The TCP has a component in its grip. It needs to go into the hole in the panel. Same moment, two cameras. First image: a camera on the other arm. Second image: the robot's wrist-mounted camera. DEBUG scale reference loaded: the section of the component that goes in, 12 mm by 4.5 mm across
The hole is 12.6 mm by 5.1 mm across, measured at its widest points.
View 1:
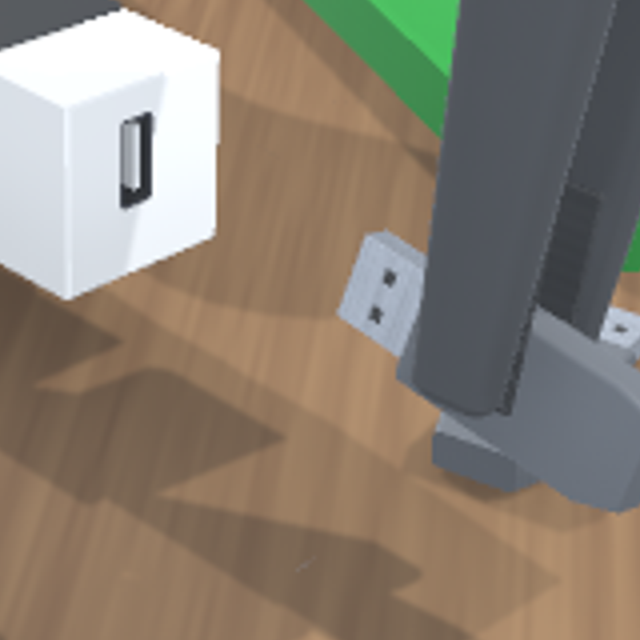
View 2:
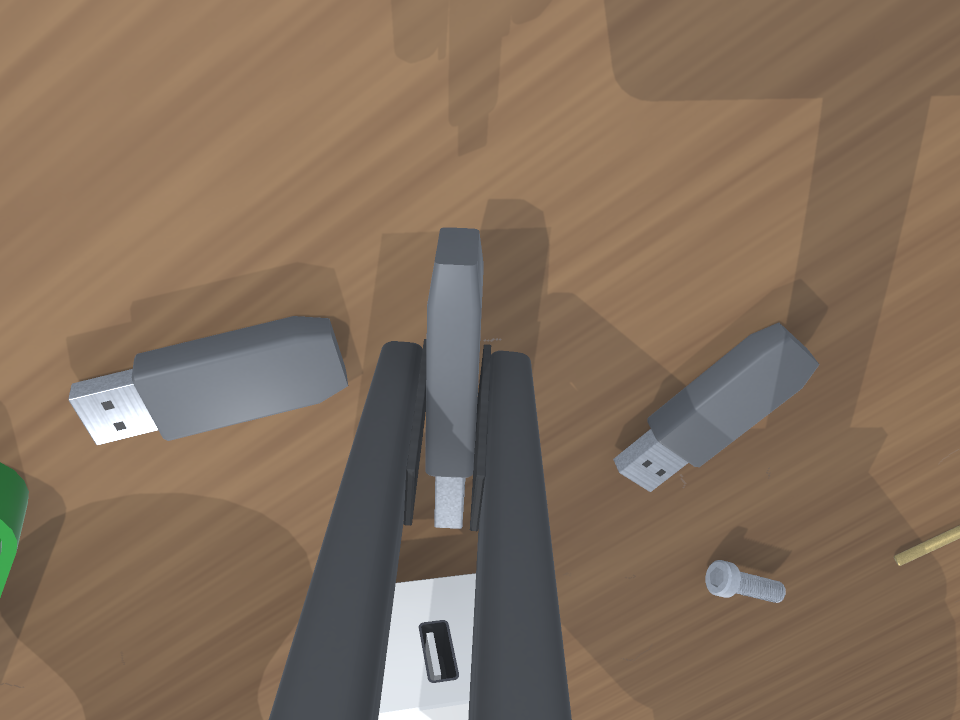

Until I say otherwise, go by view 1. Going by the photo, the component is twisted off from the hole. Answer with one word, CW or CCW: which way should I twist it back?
CCW

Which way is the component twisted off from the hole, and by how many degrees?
Clockwise, 14°
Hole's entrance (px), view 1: (136, 161)
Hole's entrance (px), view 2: (438, 650)
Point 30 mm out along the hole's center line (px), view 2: (447, 552)

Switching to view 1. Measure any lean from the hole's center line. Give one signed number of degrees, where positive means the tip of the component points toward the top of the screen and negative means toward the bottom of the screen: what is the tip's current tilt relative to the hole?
7

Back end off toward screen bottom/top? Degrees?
Toward screen bottom, 7°
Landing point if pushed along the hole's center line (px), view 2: (437, 650)
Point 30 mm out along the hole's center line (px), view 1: (291, 238)
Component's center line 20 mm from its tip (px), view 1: (477, 350)
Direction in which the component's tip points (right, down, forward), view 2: [-0.04, 0.86, 0.51]
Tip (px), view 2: (450, 505)
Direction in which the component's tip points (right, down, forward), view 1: [-0.71, -0.51, 0.49]
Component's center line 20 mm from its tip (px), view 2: (453, 405)
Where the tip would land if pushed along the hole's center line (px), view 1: (137, 161)

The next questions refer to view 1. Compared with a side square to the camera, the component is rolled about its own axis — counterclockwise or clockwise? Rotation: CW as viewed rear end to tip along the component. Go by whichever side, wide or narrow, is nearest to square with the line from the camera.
Counterclockwise

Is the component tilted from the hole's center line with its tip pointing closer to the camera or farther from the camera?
Closer

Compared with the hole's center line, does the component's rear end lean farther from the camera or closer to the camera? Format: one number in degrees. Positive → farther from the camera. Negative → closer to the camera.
5

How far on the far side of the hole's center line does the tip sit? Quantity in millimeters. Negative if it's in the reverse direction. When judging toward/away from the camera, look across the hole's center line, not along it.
0.2
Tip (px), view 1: (361, 272)
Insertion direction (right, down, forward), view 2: [-0.08, 0.78, 0.63]

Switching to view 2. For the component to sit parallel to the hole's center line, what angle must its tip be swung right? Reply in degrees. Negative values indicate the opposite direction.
-3

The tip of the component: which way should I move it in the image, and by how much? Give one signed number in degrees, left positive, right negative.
3°
